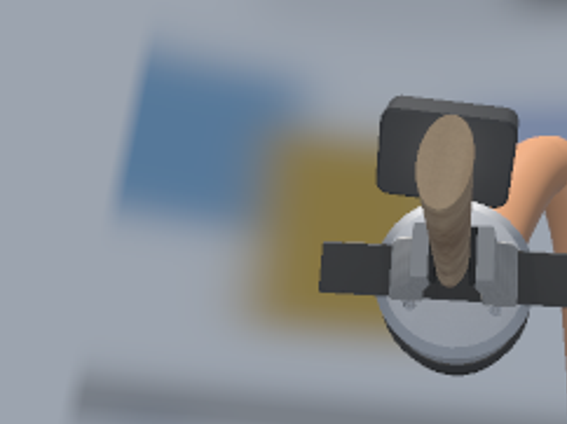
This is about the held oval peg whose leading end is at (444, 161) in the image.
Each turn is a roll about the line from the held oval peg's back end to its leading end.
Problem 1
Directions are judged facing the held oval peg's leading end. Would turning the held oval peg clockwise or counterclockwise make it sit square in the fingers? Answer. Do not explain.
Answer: Counterclockwise

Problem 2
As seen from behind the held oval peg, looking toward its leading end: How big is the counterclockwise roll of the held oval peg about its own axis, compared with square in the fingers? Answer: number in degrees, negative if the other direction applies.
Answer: 7

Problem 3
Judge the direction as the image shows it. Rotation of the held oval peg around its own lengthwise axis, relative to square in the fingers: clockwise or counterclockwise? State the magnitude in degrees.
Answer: 7° clockwise

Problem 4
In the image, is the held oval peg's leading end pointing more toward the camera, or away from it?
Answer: Toward

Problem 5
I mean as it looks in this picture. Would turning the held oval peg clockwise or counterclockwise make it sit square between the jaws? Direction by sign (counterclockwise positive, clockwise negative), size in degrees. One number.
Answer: 7
